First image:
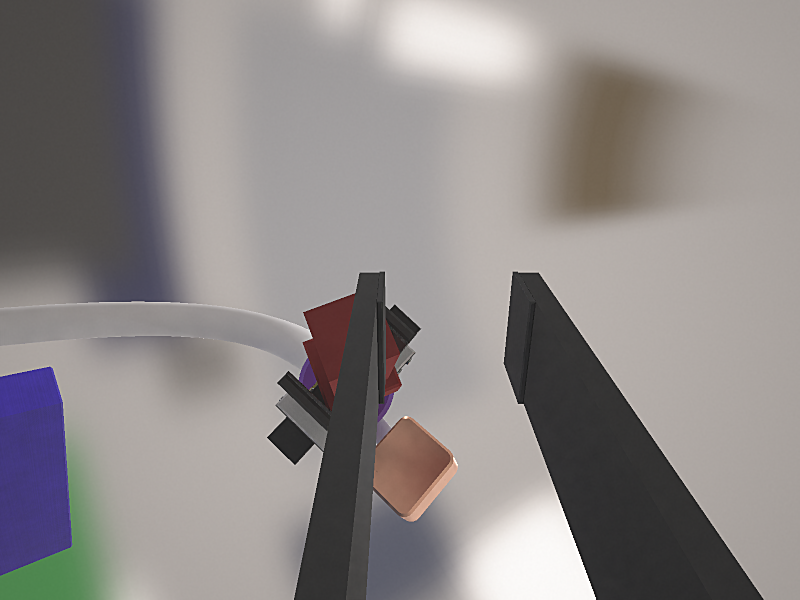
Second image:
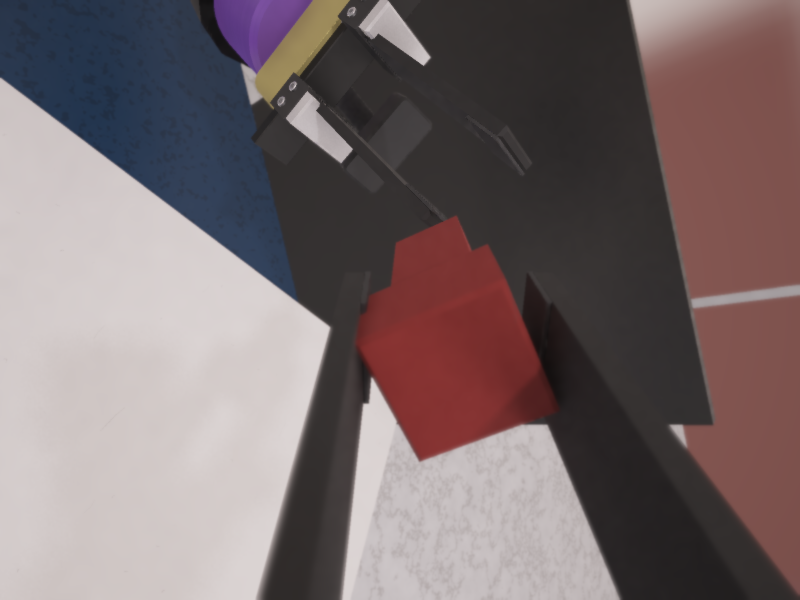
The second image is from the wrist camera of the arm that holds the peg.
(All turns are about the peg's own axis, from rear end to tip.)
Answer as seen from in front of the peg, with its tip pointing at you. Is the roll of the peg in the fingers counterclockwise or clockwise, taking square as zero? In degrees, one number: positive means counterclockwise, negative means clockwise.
-25.2

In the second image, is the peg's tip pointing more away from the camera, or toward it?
Away
